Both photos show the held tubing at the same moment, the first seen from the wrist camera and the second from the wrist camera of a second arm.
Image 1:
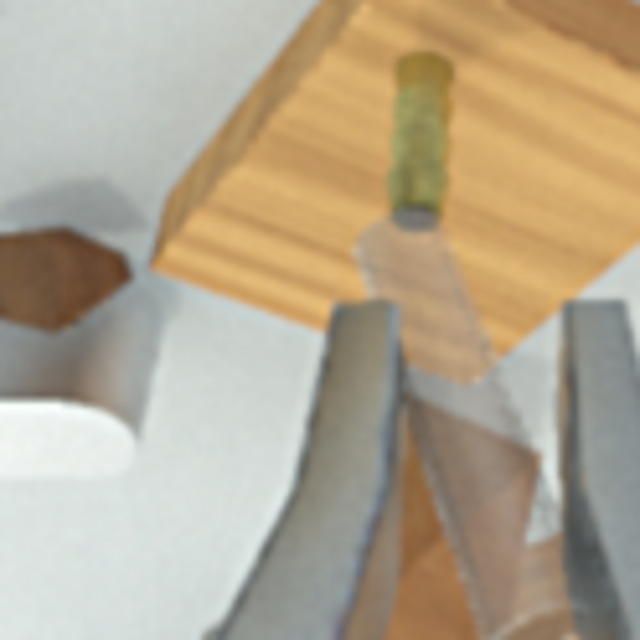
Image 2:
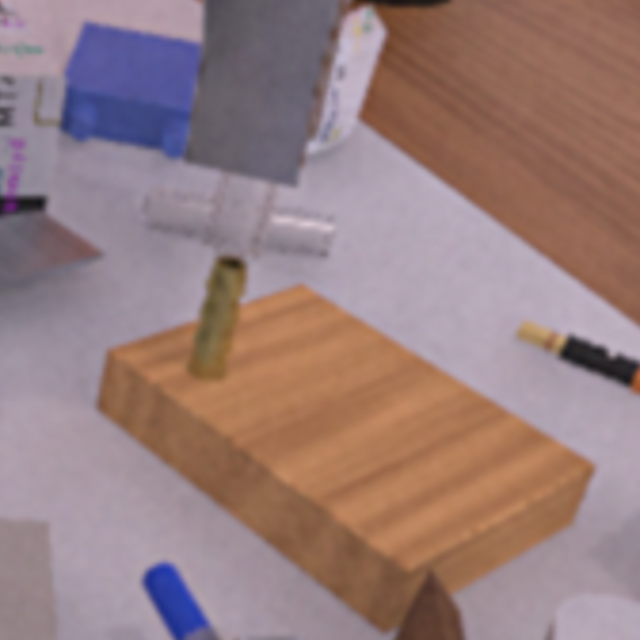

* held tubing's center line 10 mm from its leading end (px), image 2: [247, 191]
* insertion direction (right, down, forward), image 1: [0.00, -0.68, 0.73]
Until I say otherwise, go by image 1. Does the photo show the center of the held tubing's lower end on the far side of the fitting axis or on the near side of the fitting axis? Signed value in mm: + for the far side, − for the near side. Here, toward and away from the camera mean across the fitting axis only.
0
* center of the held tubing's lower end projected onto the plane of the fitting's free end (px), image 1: [400, 214]
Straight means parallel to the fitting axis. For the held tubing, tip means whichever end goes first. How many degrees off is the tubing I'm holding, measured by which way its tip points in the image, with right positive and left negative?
-19°
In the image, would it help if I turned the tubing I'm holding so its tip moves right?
Yes
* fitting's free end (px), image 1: [416, 217]
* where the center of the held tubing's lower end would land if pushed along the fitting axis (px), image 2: [227, 266]
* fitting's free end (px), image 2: [231, 262]
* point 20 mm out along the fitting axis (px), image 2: [256, 154]
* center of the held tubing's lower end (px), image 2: [231, 249]
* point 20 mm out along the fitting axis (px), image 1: [406, 382]
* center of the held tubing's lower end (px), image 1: [399, 238]
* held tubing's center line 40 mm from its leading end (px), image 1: [531, 603]
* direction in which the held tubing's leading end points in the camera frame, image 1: [-0.33, -0.65, 0.68]
